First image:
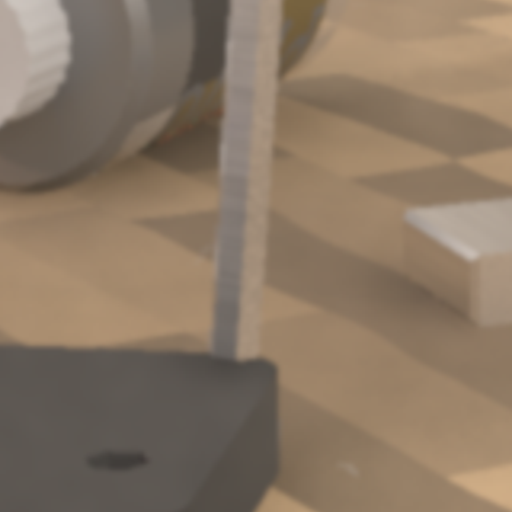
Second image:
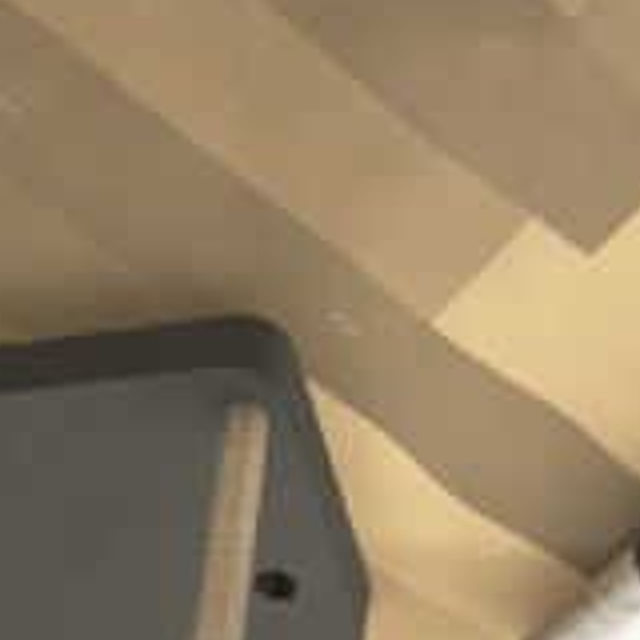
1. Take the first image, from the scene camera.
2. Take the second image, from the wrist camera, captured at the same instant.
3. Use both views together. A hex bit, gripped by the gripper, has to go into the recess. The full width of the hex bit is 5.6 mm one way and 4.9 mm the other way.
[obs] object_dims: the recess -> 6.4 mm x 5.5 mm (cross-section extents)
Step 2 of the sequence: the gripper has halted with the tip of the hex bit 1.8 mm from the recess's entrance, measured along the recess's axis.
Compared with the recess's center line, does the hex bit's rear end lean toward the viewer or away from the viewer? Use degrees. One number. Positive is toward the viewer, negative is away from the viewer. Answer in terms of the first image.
1
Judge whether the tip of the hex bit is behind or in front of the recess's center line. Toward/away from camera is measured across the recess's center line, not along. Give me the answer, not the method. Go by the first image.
behind
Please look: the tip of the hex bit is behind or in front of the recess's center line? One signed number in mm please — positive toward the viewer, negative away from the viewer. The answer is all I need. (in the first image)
-27.3
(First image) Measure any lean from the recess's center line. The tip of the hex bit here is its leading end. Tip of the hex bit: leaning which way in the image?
Left
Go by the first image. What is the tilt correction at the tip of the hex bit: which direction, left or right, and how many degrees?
Right, 5°
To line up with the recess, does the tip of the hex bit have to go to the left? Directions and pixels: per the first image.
yes
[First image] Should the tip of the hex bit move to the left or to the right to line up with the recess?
left
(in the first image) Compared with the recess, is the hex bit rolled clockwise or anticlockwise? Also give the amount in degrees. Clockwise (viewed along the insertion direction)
Unclear from this view: somewhere between 26° clockwise and 2° anticlockwise. A closer look or another angle would help.
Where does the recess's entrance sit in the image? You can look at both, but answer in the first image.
(117, 459)
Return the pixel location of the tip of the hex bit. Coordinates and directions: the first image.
(233, 355)
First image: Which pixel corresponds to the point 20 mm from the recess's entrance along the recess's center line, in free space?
(108, 259)
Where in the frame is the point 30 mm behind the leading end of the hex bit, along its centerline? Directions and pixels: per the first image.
(251, 75)
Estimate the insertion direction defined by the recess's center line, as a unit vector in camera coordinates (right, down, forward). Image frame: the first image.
[0.01, 0.94, 0.35]
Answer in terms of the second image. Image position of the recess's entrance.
(275, 586)
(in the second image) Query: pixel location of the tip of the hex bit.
(245, 418)
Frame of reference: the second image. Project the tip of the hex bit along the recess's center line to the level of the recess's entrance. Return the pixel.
(248, 409)
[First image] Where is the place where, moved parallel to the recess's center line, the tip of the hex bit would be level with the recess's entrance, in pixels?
(233, 371)
